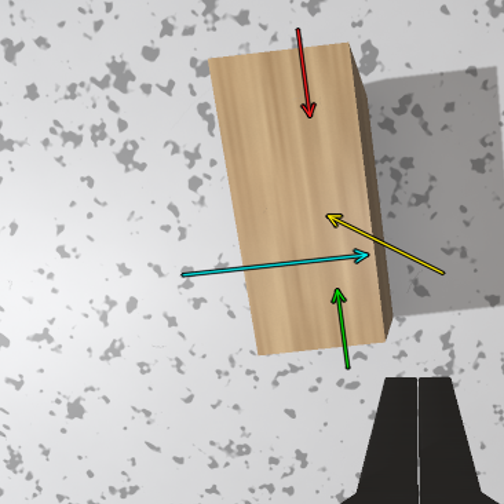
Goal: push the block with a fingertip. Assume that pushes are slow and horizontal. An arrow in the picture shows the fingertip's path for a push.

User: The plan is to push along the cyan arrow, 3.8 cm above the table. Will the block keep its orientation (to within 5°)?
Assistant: No.
